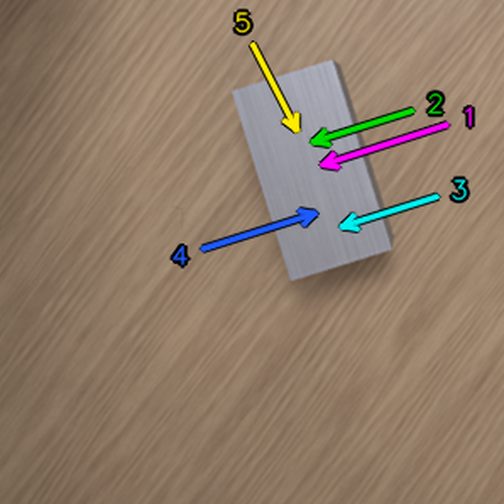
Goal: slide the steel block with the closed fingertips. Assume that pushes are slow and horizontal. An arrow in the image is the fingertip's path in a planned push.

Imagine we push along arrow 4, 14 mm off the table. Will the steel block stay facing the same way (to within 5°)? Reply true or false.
false

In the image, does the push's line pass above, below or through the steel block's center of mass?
Below it

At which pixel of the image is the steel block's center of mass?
[316, 167]

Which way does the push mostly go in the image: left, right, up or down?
right

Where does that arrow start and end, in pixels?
From [203, 248] to [314, 213]
